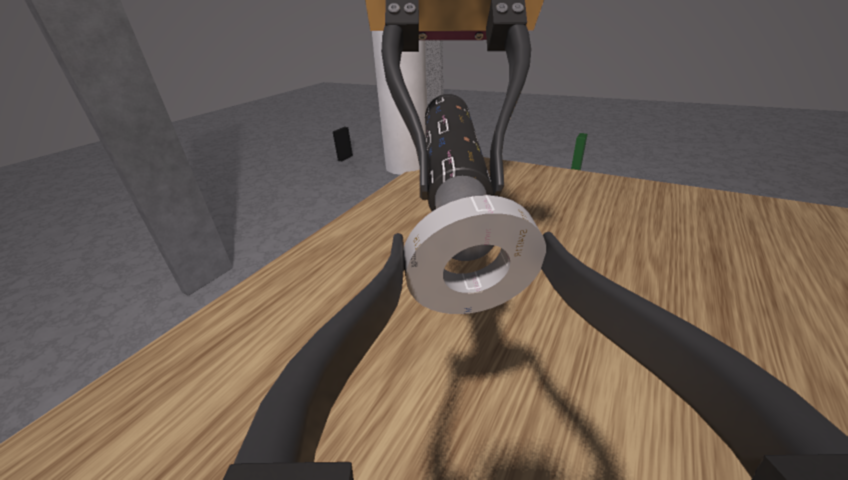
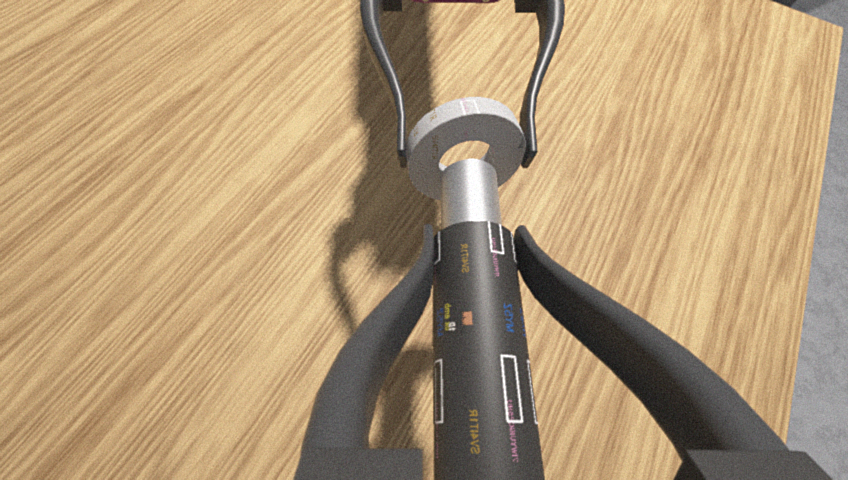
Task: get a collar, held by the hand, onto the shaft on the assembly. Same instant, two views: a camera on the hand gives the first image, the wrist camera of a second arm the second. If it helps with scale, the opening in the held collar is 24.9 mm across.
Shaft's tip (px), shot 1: (467, 238)
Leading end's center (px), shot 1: (469, 251)
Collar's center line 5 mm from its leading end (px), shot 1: (473, 260)
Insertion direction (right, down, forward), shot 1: [-0.01, -0.61, 0.79]
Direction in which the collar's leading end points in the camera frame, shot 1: [-0.17, -0.67, 0.73]
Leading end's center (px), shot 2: (467, 163)
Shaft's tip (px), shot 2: (468, 177)
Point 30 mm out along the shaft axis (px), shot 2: (464, 126)
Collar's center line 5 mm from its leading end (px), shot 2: (464, 155)
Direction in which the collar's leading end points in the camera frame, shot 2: [0.16, 0.82, -0.54]
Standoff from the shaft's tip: 0.008 m
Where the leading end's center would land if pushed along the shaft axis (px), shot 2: (468, 177)
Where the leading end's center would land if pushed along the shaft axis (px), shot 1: (467, 238)
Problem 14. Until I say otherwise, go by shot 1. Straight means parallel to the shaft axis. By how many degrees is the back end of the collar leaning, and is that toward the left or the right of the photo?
8°, toward the right.
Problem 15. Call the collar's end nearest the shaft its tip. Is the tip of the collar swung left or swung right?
It's swung left.
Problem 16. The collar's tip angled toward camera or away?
toward
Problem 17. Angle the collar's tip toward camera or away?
away
